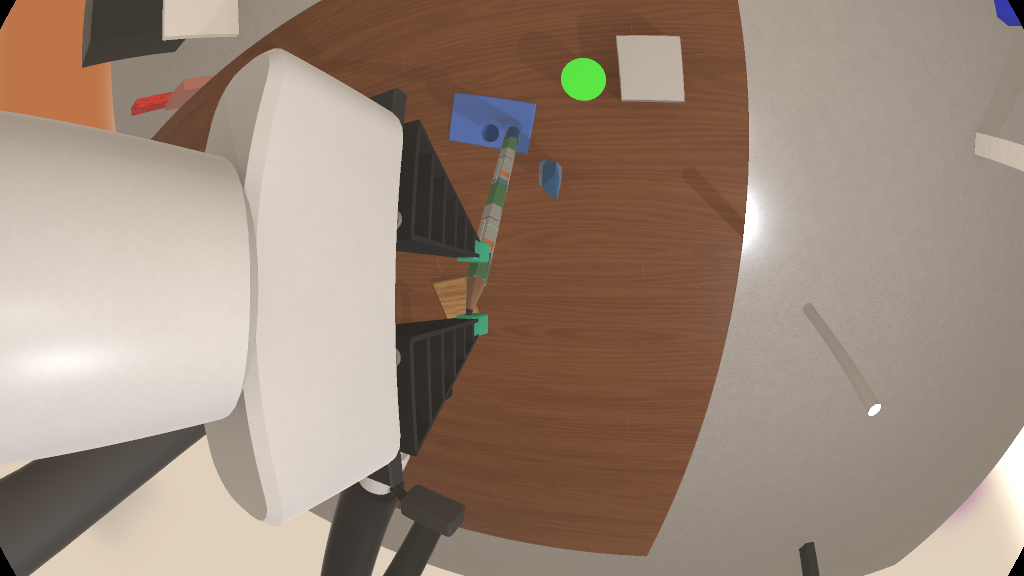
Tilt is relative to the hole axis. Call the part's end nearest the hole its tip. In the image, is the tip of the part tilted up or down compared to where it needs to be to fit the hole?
up

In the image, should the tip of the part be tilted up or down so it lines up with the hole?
down

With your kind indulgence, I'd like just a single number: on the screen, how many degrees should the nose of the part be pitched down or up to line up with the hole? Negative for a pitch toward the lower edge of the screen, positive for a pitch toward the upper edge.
-28°

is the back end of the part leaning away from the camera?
no

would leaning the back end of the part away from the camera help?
yes

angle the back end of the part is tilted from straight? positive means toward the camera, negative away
+3°

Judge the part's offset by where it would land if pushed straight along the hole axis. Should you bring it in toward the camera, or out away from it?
Out away from it

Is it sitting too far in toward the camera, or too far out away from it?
Too far in toward the camera
